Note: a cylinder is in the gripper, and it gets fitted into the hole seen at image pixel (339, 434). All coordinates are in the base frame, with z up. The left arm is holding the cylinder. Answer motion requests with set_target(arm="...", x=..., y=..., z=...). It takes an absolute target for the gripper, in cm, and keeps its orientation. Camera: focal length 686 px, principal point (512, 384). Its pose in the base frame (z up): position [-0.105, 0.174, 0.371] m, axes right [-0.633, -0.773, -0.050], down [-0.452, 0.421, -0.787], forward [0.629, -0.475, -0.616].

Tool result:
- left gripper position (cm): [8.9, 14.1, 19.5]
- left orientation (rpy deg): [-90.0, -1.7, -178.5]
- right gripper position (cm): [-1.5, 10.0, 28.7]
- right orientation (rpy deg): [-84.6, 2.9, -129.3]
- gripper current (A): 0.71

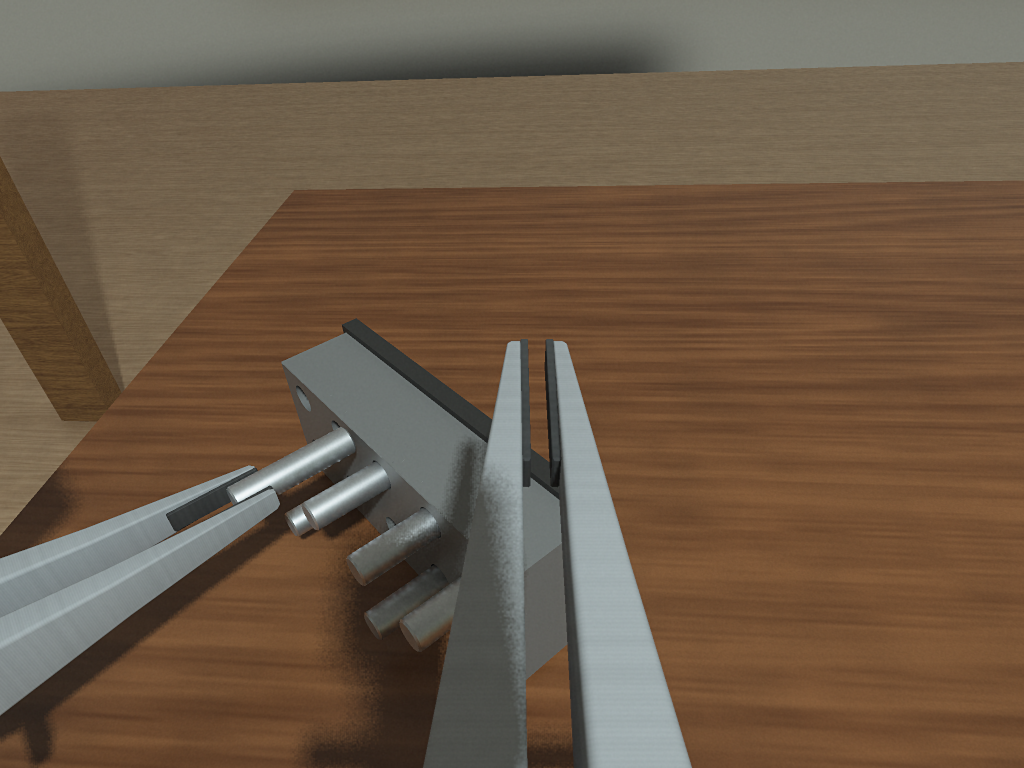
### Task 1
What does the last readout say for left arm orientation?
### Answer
[-90.0, -1.7, -178.5]
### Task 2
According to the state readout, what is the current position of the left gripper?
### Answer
[8.9, 14.1, 19.5]
